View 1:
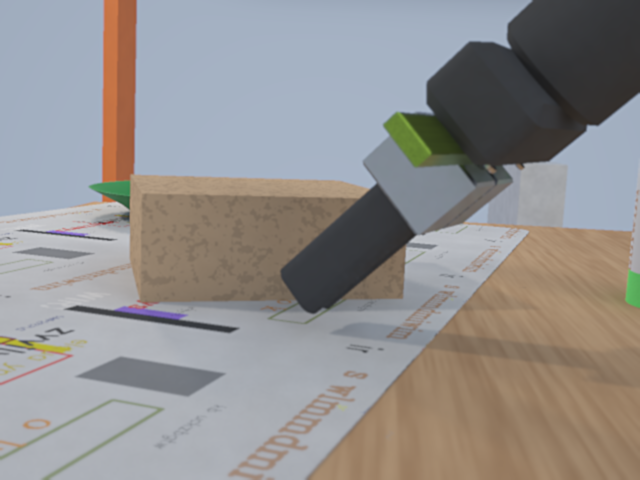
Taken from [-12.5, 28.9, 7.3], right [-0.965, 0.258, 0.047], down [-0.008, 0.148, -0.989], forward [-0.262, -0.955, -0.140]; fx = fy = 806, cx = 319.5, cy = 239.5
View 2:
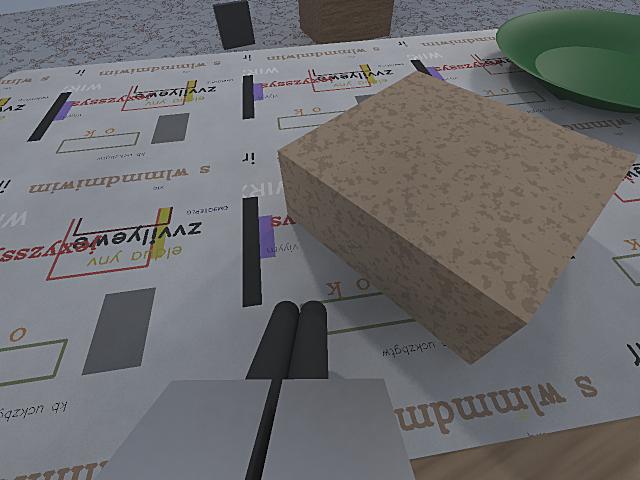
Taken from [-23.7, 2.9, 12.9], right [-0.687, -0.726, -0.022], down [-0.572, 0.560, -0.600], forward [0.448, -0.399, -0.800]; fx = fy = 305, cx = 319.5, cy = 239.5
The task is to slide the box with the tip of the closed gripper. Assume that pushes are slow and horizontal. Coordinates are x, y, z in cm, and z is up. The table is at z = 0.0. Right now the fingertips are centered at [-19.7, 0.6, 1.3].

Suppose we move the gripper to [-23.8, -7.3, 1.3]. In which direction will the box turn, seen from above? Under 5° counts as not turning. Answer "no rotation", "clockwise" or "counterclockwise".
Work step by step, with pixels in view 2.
The push goes from [300, 325] to [497, 269].
In view 2, it goes mostly right.
The center of mass is at [438, 189]. Projected to the push's height, it's at [433, 202].
The push's line passes below the center of mass.
Pushing right, below the center of mass, turns it counterclockwise.
Answer: counterclockwise

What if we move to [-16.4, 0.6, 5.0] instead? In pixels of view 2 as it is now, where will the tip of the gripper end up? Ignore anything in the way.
[228, 215]
